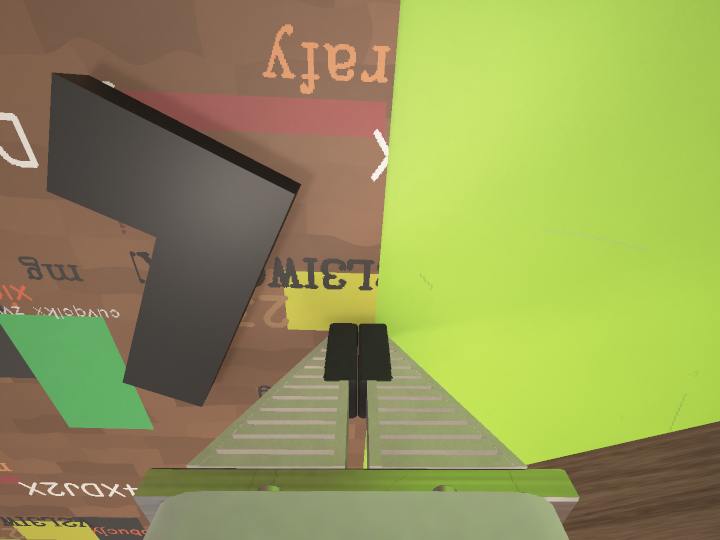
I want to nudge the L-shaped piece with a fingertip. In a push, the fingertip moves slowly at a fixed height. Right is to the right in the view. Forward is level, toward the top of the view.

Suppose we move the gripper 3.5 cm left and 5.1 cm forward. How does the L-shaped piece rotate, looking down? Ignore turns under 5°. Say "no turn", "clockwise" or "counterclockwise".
counterclockwise

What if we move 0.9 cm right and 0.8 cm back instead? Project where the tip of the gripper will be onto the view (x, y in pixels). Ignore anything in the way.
[383, 356]
